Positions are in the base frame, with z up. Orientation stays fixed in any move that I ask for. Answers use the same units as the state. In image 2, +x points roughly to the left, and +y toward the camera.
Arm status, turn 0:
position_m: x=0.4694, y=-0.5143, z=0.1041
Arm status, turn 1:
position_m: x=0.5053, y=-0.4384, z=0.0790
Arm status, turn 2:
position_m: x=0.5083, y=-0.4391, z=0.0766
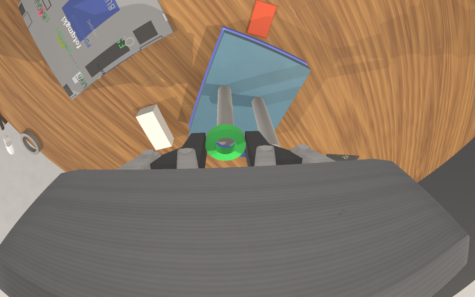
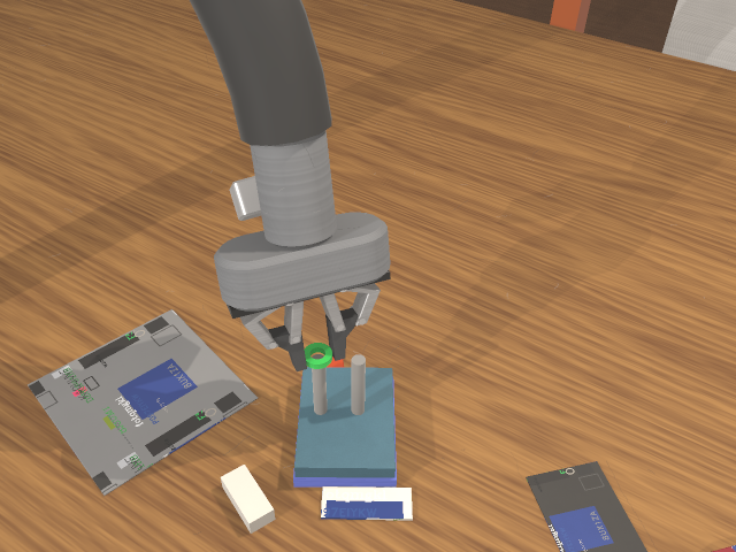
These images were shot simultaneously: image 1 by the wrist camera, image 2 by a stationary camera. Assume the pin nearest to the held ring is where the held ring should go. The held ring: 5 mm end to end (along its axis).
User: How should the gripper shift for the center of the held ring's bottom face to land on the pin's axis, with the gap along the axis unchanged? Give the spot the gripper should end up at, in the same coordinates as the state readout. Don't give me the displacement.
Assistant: x=0.5080, y=-0.4392, z=0.0766
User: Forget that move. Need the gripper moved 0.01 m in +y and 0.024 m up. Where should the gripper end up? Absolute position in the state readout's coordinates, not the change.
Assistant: x=0.5083, y=-0.4291, z=0.1006
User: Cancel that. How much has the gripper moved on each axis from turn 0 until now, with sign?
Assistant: x=0.0389, y=0.0752, z=-0.0275
